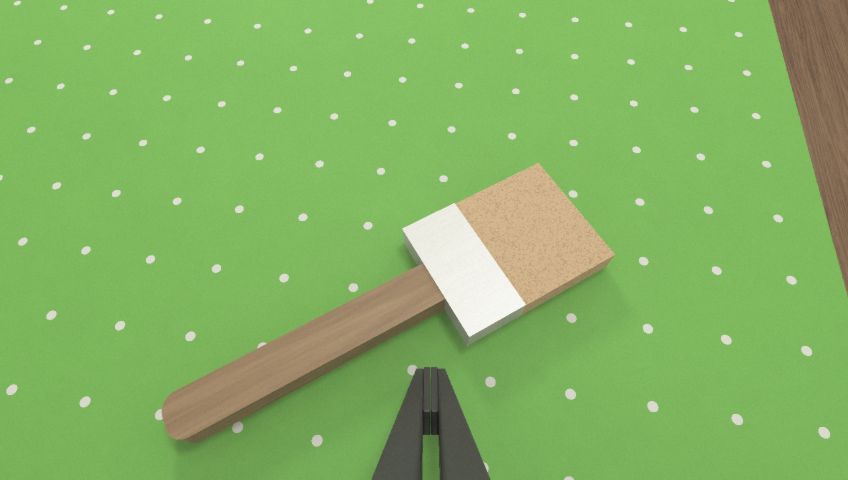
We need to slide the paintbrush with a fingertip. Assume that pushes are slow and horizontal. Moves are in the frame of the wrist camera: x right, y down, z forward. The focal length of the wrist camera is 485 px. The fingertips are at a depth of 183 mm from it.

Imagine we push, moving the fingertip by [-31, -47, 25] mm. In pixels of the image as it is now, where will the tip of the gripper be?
[358, 251]

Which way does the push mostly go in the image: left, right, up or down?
up

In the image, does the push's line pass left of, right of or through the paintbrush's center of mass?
Left of it

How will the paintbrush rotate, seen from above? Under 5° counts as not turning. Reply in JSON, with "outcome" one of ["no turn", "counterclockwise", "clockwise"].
{"outcome": "clockwise"}
